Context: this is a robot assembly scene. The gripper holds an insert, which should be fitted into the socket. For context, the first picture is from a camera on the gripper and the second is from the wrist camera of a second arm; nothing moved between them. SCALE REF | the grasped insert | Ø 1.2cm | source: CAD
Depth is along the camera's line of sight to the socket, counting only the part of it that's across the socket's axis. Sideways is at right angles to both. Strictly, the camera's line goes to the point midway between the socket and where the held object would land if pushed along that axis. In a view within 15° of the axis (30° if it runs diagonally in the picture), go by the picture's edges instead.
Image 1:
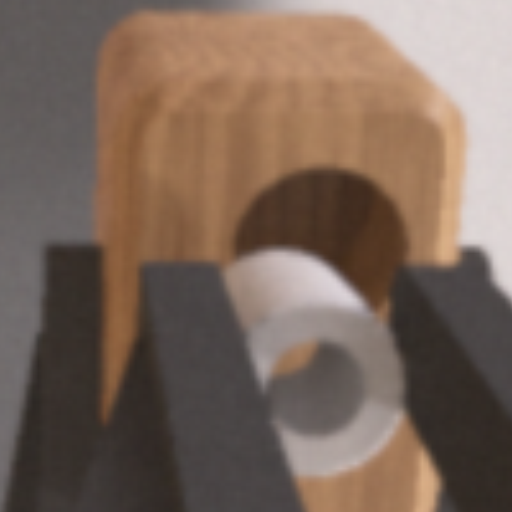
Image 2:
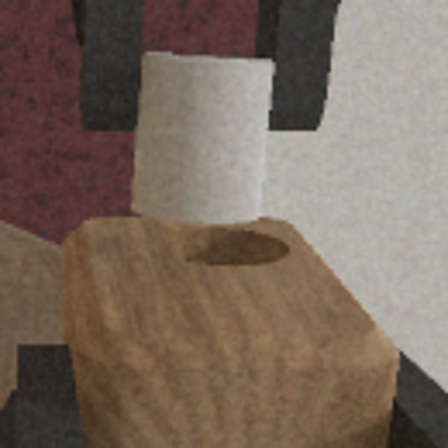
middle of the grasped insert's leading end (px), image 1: (275, 331)
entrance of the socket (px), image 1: (320, 251)
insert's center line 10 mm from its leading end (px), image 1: (302, 370)
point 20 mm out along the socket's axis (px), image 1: (372, 350)
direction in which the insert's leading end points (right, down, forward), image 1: [-0.03, -0.20, 0.98]
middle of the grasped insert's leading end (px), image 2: (194, 212)
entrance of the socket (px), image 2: (222, 245)
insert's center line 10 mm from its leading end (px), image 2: (203, 105)
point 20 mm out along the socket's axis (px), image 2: (236, 41)
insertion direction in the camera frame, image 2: [0.00, 0.93, 0.36]
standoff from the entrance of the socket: 4.7 mm
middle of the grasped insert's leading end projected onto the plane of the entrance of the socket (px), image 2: (192, 259)
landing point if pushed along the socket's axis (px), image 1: (266, 309)
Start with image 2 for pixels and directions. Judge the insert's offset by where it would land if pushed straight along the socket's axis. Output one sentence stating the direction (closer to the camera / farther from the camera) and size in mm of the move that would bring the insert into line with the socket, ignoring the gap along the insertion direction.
Move it 5.2 mm farther from the camera.
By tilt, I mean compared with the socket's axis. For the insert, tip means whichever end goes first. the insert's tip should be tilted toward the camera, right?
no
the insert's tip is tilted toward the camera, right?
yes
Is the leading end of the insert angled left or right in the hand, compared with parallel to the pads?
left
